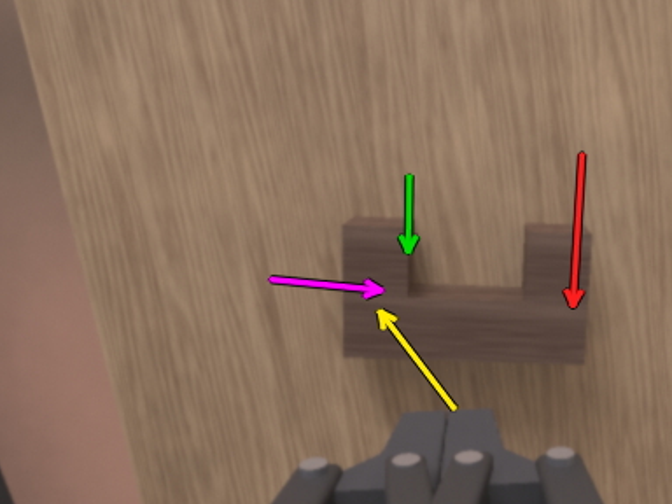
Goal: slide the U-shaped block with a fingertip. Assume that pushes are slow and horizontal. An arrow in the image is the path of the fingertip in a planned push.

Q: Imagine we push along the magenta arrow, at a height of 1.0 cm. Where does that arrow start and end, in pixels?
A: From (272, 279) to (380, 290)

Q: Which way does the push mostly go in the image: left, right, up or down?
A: right

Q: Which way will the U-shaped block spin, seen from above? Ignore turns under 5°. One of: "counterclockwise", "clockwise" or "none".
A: none
